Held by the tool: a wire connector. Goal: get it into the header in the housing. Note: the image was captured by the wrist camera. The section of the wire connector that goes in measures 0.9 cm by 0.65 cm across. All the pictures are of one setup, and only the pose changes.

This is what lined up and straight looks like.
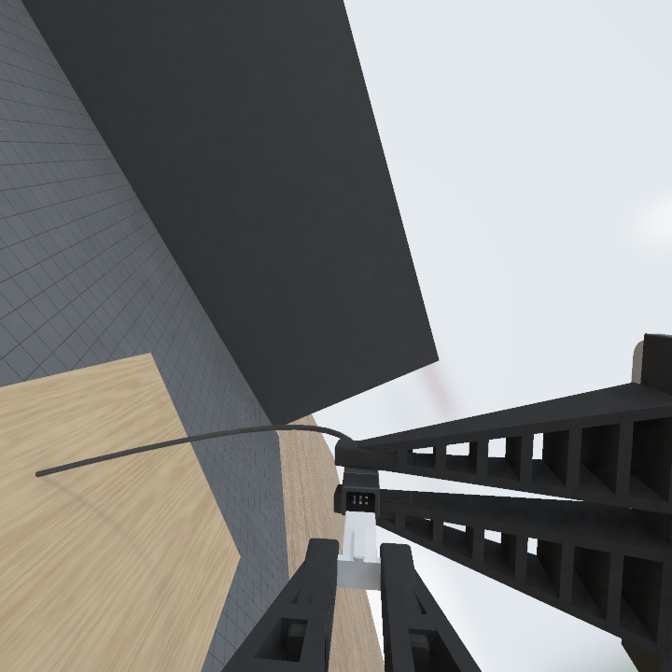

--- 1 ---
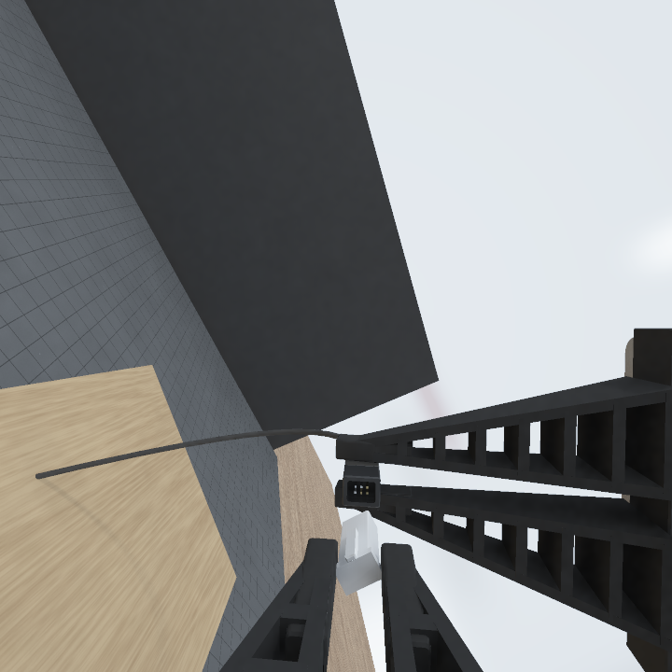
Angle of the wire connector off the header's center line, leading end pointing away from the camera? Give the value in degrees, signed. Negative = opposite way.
0
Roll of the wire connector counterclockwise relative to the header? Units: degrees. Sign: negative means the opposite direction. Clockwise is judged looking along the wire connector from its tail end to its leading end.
29
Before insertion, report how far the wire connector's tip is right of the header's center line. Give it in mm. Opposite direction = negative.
-0.2
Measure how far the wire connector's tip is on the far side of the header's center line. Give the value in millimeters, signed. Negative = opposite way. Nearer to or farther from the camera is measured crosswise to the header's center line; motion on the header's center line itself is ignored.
4.7
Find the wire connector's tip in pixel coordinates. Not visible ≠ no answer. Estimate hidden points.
[359, 525]
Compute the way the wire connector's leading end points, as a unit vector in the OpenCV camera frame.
[0.08, 0.00, 1.00]
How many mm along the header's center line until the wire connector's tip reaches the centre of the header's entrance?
12.3 mm

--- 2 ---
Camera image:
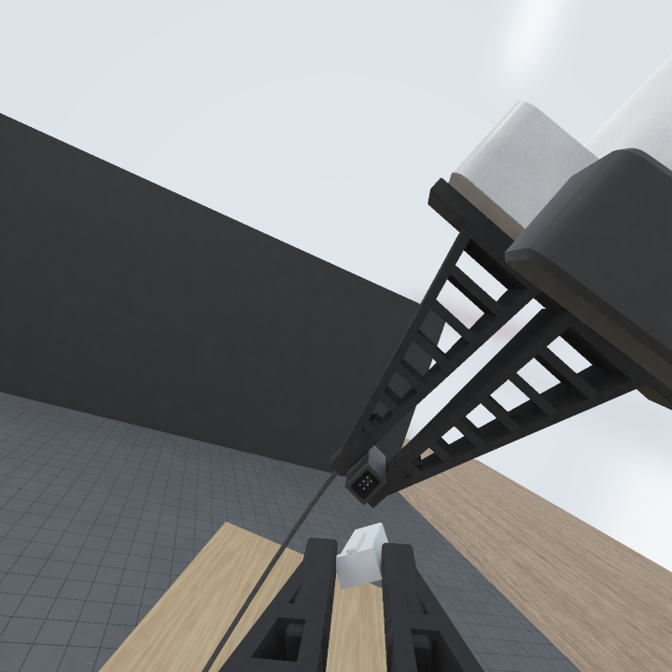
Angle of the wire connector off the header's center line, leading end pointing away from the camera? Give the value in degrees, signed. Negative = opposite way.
11
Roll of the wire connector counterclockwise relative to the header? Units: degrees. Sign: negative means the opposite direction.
-26
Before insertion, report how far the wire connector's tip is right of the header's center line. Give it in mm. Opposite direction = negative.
3.2
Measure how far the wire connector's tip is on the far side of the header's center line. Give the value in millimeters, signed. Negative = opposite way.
3.6
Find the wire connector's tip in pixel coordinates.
[371, 537]
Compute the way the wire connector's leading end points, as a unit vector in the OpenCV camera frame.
[0.25, 0.19, 0.95]
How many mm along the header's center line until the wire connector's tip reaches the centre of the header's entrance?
27.3 mm

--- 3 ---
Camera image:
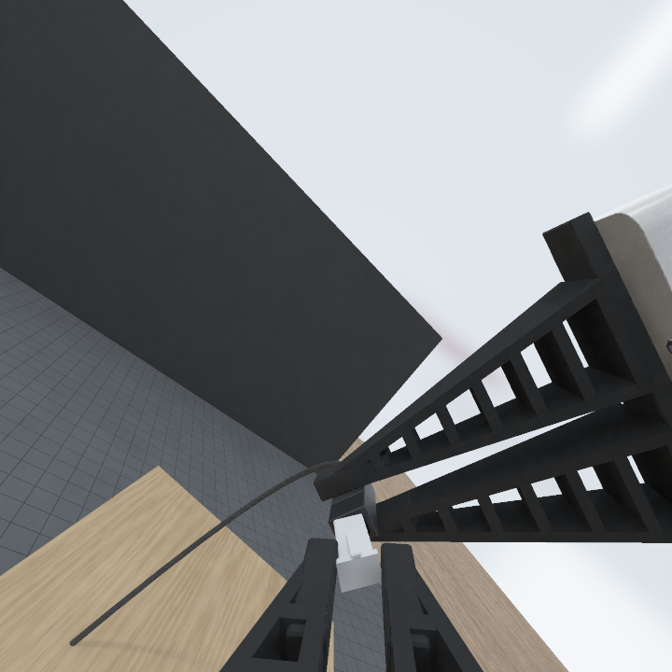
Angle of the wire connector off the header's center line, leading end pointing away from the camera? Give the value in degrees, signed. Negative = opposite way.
4
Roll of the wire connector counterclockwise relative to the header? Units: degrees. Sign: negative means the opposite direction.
-14
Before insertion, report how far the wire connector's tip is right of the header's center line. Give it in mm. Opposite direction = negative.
-1.0
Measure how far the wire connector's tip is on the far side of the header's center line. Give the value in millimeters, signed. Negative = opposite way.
-1.8
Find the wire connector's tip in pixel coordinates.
[349, 527]
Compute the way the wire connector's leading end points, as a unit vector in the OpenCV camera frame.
[-0.08, 0.04, 1.00]
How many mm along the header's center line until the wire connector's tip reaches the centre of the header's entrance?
2.3 mm

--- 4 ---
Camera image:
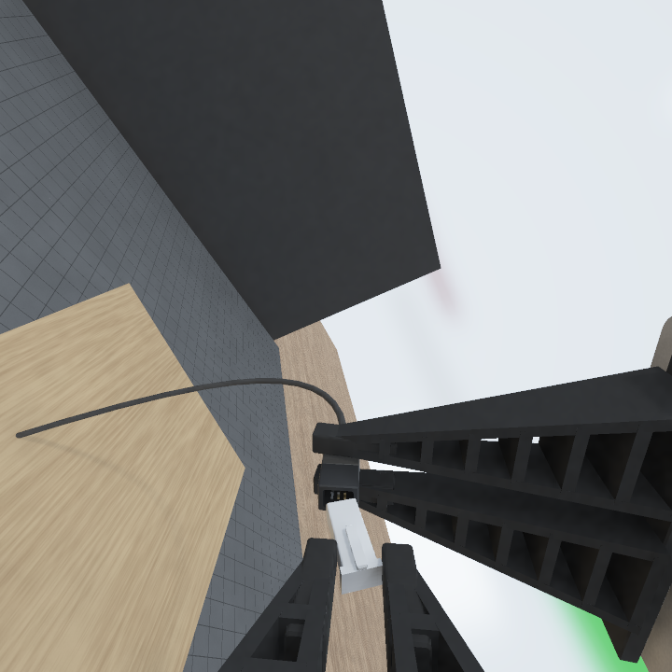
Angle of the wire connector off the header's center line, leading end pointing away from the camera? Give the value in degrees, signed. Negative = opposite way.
0
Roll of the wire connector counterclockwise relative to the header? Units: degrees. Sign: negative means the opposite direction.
0
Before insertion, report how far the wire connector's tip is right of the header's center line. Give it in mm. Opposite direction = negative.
1.1
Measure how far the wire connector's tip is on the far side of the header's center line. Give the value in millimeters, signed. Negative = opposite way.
-0.8
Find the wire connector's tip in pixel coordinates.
[340, 508]
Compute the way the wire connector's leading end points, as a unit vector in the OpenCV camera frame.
[-0.23, -0.35, 0.91]
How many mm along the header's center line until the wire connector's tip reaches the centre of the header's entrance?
4.0 mm

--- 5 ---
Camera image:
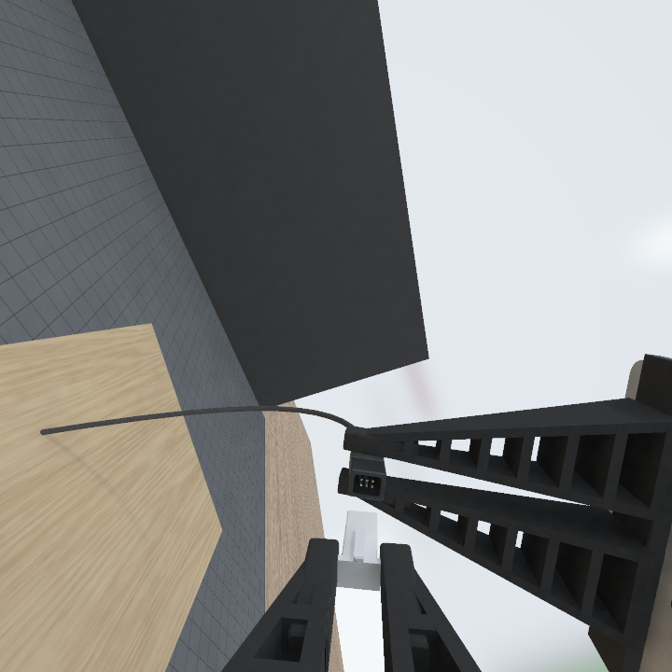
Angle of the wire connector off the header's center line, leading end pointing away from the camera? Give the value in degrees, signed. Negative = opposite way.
1
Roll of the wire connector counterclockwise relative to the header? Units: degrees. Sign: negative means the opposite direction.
6
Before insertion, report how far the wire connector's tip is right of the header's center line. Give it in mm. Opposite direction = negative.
-2.1
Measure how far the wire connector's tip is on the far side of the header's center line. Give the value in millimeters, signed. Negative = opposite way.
1.0
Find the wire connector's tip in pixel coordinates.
[362, 521]
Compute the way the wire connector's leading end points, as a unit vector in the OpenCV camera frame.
[0.11, -0.08, 0.99]
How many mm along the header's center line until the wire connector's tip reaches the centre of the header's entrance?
18.9 mm

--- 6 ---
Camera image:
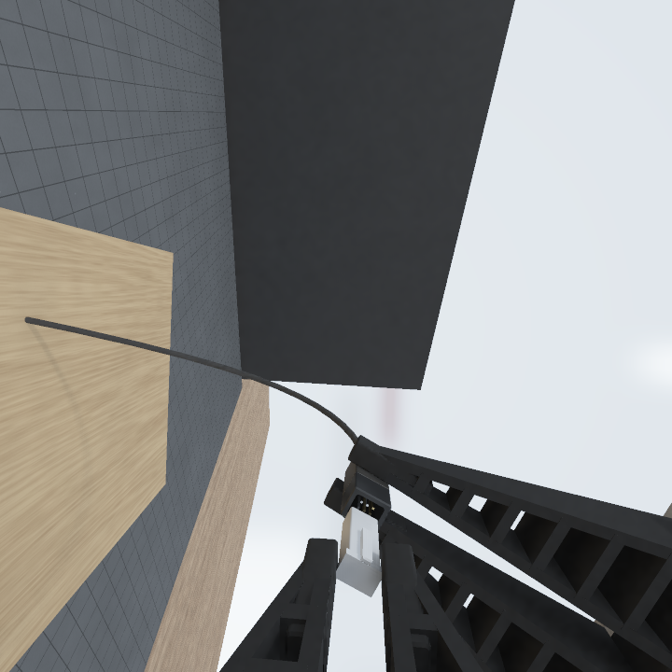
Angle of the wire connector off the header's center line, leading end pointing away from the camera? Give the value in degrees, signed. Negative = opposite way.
0
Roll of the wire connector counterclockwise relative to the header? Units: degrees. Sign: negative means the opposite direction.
0
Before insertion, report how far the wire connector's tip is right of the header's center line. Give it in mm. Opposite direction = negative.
-1.7
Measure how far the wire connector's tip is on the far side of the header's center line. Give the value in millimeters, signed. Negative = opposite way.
3.4
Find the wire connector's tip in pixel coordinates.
[360, 521]
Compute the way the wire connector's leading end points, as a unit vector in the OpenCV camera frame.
[0.08, -0.07, 0.99]
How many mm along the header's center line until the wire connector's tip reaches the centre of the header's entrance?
0.2 mm

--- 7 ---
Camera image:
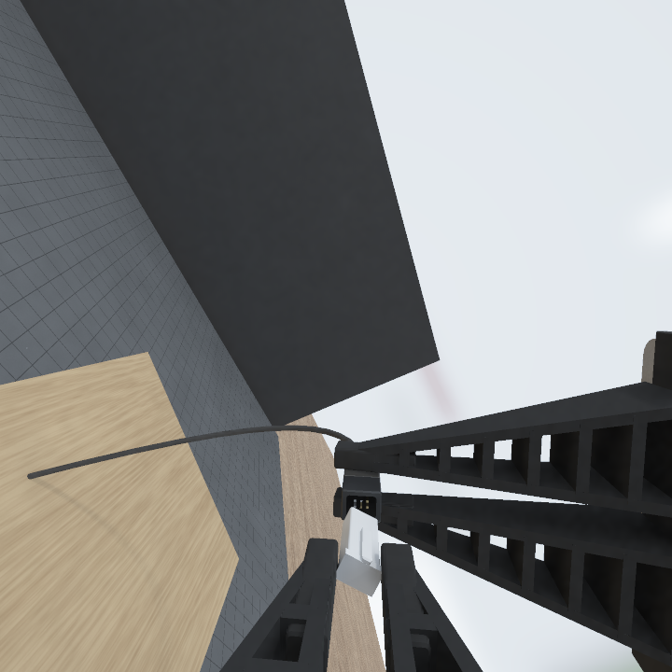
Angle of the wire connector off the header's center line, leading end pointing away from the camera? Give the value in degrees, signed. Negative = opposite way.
0
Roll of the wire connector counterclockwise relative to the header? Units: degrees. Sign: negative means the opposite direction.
-25
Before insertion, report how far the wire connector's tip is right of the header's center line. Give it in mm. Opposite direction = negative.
-0.2
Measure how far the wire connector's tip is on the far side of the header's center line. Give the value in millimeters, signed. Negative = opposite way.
1.3
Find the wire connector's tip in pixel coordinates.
[360, 521]
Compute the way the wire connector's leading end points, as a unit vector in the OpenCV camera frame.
[0.08, -0.07, 0.99]
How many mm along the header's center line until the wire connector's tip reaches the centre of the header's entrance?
6.0 mm
